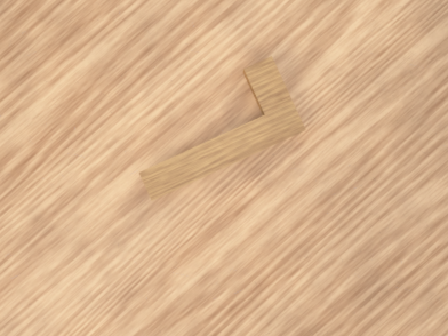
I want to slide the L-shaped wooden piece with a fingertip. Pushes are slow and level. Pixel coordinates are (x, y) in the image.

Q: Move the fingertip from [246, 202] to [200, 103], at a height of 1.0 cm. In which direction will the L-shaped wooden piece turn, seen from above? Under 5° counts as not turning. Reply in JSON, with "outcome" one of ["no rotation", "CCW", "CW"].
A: {"outcome": "CW"}
